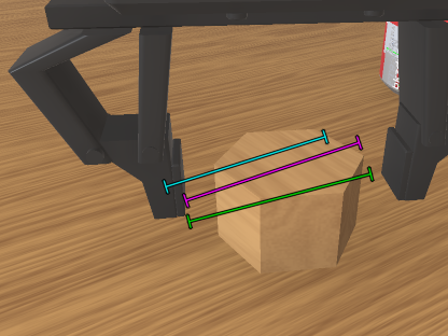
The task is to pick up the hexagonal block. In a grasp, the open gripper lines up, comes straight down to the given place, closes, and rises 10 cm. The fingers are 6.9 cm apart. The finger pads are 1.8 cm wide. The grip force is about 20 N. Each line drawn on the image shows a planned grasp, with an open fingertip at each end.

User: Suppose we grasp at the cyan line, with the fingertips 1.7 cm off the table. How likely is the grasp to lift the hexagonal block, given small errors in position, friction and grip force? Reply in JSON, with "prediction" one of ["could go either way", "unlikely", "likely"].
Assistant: {"prediction": "unlikely"}
